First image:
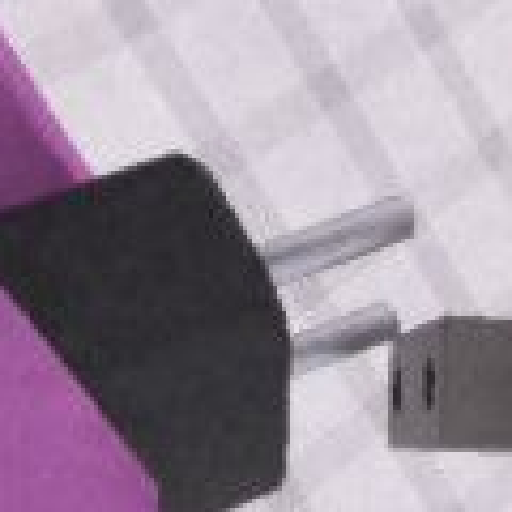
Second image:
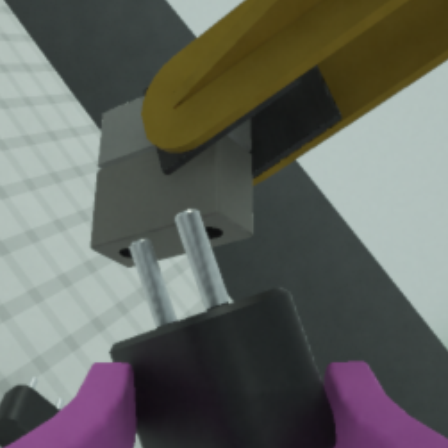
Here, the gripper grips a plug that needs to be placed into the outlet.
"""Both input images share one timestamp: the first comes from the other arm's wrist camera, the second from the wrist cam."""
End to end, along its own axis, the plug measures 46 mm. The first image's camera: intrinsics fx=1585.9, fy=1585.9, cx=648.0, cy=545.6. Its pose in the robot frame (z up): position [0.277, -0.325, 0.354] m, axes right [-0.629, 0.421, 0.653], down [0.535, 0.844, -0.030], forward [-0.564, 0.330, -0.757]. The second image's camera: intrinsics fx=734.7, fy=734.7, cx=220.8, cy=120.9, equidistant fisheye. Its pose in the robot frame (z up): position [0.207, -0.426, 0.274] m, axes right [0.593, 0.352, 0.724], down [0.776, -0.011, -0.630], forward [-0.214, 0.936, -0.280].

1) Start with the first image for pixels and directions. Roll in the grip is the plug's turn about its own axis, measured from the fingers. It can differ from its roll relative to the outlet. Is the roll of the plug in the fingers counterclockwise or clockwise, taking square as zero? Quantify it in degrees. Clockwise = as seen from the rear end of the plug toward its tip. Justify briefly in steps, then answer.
Across its tip, its midline runs from (391, 252) to (410, 285)
Square in the fingers, that would run from (391, 261) to (409, 276)
So it's rolled about 32° clockwise
So: Clockwise, 32 degrees

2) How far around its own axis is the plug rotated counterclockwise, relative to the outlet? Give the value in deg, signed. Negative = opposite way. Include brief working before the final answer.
Across its tip, its midline runs from (391, 252) to (410, 285)
Matched to the outlet, that would run from (392, 249) to (408, 288)
So it's rolled about 27° counterclockwise
So: +27

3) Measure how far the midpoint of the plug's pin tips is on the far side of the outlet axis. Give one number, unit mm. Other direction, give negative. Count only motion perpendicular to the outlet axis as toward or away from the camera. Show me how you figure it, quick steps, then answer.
The first image: tip at (400, 268), outlet at (412, 387)
The second image: tip at (161, 227), outlet at (169, 243)
Let g be the gap along the axis, d the offset away from the first image's camera, and s the offset downward in the first image
s ≈ -12.2 mm
In the first image it looks 1.6 mm out along the axis: 0.98 g + 0.17 d + 0.01 s = 1.6
In the second image it looks -1.6 mm across the axis (right is positive): -0.84 d + 0.54 s = -1.6
Solving: g = 2.8 mm, d = -5.9 mm
So: -5.9

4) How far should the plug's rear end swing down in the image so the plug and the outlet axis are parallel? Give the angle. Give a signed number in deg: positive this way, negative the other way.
-24

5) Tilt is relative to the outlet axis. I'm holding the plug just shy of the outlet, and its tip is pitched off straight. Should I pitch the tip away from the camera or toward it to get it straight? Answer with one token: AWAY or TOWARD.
TOWARD

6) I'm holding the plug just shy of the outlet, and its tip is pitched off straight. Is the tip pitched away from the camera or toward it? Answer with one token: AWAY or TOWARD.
AWAY
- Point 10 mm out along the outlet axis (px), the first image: (316, 383)
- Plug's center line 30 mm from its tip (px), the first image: (116, 377)
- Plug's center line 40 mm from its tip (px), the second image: (233, 436)
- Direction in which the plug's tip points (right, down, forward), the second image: [-0.32, -0.91, 0.25]
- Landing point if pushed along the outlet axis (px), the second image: (161, 214)
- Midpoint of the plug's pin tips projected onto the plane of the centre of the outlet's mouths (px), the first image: (427, 270)

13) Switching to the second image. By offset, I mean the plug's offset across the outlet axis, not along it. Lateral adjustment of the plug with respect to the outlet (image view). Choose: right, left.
Right

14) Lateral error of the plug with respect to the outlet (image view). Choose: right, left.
Left
